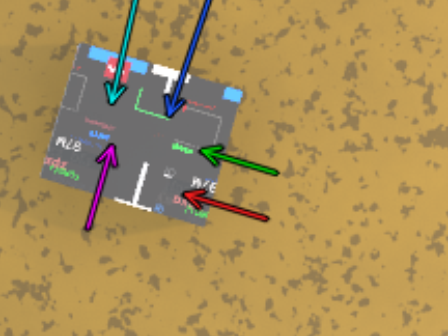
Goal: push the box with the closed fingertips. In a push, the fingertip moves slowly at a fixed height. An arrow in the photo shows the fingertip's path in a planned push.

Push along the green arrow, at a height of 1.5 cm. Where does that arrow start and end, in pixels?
From [276, 173] to [202, 150]

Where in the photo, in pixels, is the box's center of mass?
[139, 133]

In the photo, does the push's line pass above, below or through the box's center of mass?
Through it

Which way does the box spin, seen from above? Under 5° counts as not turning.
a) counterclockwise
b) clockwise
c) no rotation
c
